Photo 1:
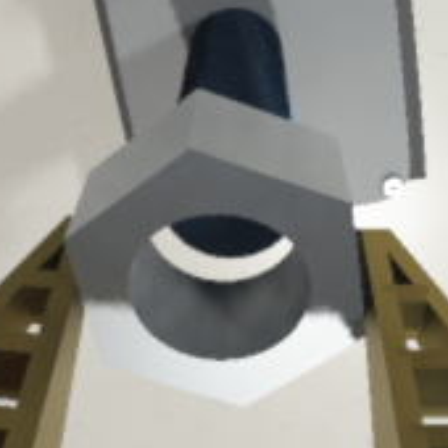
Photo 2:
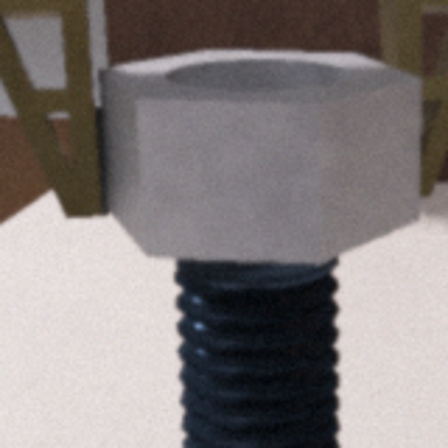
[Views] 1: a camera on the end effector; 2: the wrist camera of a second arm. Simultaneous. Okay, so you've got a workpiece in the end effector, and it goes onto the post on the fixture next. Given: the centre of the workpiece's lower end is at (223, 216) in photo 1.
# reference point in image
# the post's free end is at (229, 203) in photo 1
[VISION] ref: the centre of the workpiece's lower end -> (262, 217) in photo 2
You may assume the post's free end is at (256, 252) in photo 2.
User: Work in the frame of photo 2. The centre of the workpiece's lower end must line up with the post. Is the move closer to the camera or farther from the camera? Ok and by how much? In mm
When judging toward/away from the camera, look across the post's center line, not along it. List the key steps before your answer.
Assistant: Photo 2: leading end at (262, 217), post at (256, 252)
Photo 1: leading end at (223, 216), post at (229, 203)
Let g be the gap along the axis, d the offset away from photo 2's camera, and s the offset to the right in photo 2
s ≈ 1.0 mm
In photo 2 it looks 5.0 mm out along the axis: 0.95 g + 0.32 d = 5.0
In photo 1 it looks 2.2 mm out along the axis: 0.5 g + 0.86 d - 0.11 s = 2.2
Solving: g = 5.4 mm, d = -0.5 mm
Final answer: Farther, 0.5 mm
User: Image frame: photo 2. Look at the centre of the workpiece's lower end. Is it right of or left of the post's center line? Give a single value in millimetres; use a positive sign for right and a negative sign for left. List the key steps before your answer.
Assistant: Leading end at (262, 217), post at (256, 252)
Gap along the axis ≈ 5.4 mm
Pushed straight on, it lands at (263, 253)
Its miss has a component of 7.0 px right
Scale that way ≈ 7.07 px/mm
Offset = 7.0 / 7.07 = 1.0 mm
Final answer: 1.0
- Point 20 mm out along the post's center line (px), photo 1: (226, 272)
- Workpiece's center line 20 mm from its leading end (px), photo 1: (219, 290)
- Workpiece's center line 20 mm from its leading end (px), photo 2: (258, 76)
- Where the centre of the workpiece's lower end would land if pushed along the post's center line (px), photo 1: (224, 199)
